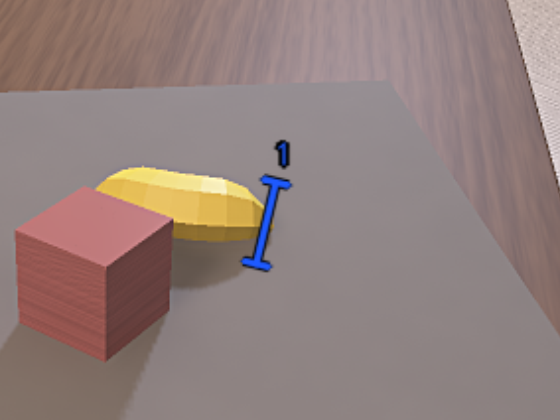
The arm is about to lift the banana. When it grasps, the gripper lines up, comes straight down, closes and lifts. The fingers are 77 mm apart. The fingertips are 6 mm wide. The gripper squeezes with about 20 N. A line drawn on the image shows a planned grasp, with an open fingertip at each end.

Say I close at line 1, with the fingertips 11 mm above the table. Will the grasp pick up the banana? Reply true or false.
false
